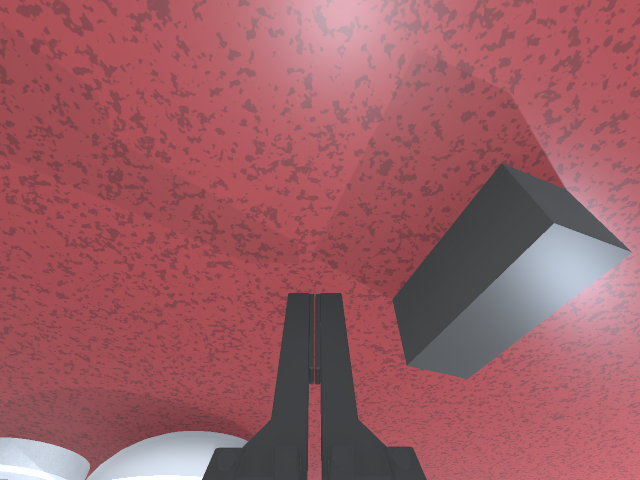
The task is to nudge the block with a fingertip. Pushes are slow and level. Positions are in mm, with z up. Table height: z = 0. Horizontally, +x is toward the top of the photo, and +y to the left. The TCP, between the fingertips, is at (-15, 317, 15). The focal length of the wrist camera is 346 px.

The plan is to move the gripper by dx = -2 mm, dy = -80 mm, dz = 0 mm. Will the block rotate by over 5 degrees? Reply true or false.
true

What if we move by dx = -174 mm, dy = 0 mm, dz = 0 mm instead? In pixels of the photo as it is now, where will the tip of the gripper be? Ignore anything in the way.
(317, 460)
